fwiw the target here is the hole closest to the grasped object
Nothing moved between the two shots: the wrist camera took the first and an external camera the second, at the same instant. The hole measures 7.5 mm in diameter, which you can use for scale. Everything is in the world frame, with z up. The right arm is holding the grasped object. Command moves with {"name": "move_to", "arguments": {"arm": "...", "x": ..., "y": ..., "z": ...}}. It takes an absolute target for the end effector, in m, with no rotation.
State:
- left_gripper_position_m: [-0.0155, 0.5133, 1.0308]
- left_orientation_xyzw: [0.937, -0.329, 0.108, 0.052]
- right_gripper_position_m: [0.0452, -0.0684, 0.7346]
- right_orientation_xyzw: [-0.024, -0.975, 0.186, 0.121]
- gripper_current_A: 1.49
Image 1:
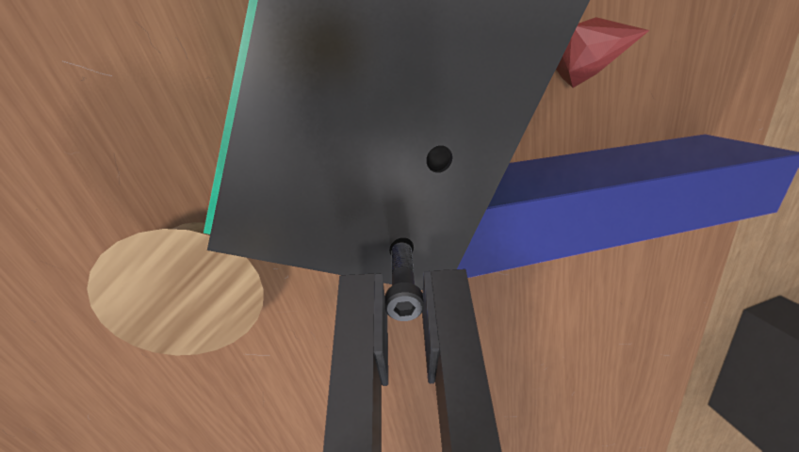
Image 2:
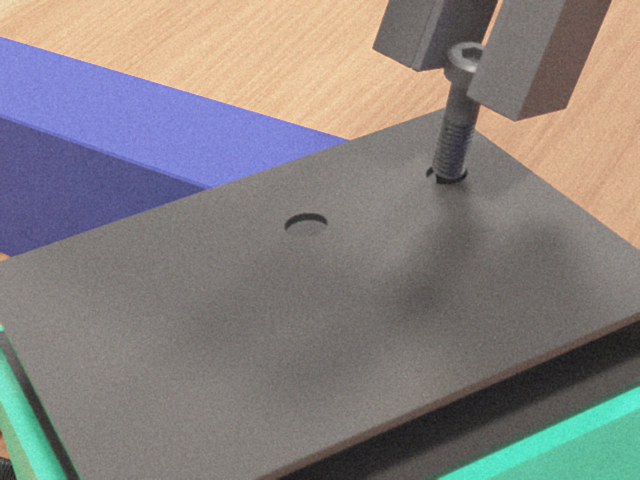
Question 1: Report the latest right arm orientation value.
[-0.024, -0.975, 0.186, 0.121]

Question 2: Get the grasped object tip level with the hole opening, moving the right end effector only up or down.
{"name": "move_to", "arguments": {"arm": "right", "x": 0.0452, "y": -0.0684, "z": 0.7338}}
